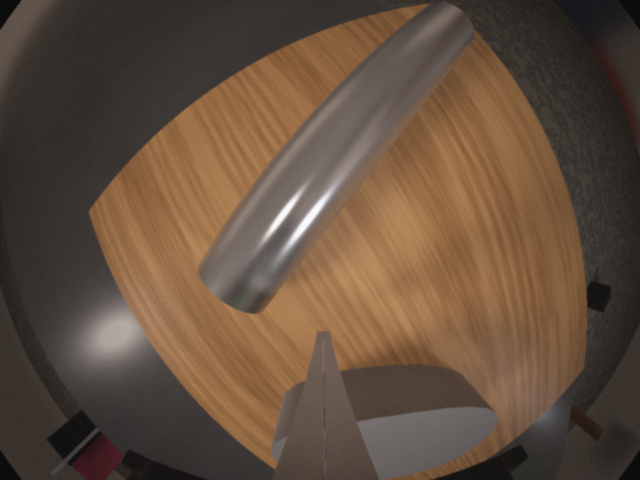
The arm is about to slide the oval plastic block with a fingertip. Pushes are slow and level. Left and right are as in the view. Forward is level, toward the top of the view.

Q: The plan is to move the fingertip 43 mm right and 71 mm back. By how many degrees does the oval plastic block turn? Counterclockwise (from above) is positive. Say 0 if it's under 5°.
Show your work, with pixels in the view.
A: The push goes from (323, 335) to (392, 426).
In the view, it goes mostly down.
The center of mass is at (390, 425).
The push's line passes through the center of mass.
Pushing down, through the center of mass, slides it with almost no turn.
Answer: 0

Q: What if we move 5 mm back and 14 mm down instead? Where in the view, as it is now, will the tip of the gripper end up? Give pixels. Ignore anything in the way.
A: (323, 331)

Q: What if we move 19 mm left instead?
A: (283, 334)

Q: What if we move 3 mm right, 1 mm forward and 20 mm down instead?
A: (328, 316)
